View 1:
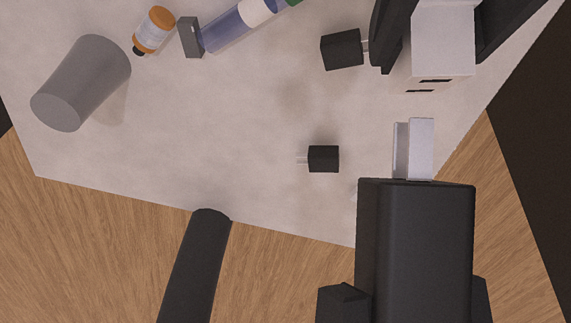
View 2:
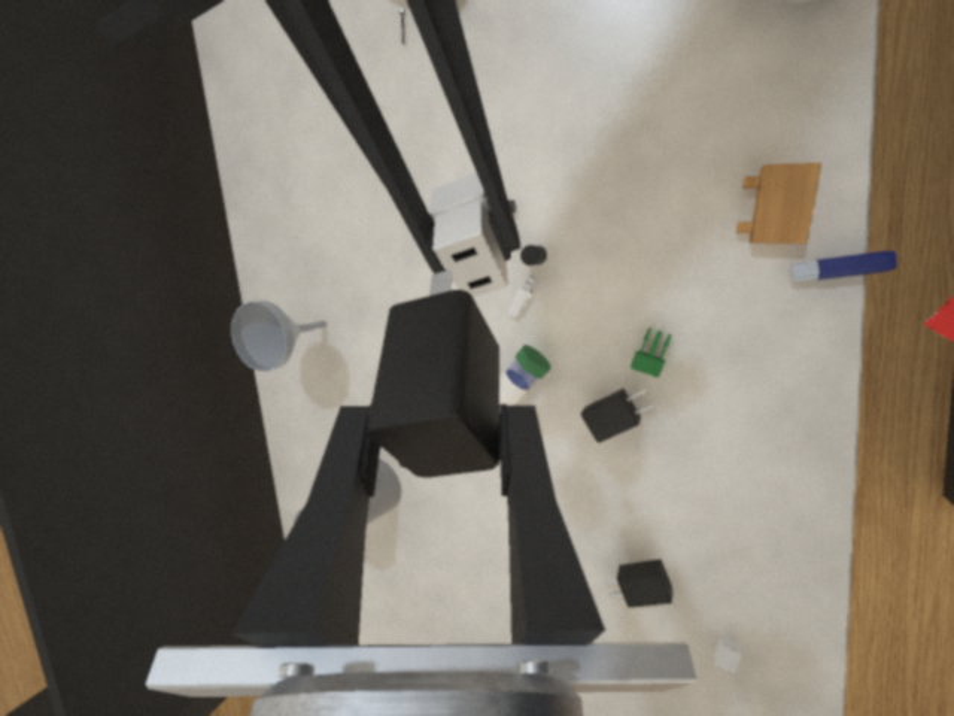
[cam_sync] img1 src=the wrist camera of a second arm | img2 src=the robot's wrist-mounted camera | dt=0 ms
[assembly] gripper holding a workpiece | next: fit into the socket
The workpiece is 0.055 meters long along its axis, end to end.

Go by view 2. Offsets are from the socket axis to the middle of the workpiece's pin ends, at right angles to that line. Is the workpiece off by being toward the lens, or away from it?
Toward the lens, 1 mm.

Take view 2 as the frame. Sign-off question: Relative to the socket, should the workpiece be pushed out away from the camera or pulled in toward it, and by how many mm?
Out away from the camera, 1 mm

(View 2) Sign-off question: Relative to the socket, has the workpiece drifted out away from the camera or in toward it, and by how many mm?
In toward the camera, 1 mm

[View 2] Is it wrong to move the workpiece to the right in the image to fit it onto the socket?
No

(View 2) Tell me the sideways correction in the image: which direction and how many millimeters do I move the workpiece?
Right, 7 mm

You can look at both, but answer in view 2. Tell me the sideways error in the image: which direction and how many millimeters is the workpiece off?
Left, 7 mm

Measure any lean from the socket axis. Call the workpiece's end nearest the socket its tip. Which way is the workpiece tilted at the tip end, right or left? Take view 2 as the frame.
Right

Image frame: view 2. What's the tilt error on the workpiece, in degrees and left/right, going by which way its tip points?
2° right

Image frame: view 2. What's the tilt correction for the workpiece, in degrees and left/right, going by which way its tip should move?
2° left

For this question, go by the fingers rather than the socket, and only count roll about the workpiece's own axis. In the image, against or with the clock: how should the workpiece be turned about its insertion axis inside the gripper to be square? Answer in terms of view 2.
with the clock

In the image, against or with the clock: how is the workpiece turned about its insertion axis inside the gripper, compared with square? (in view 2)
against the clock

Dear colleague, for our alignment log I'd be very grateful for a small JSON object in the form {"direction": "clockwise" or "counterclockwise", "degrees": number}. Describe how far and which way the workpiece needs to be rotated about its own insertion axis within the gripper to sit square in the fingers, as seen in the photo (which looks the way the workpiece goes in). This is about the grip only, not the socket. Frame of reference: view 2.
{"direction": "clockwise", "degrees": 21}

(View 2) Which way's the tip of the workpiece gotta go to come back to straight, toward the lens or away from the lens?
Away

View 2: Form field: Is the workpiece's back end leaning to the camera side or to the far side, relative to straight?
The back end leans 3° to the far side.
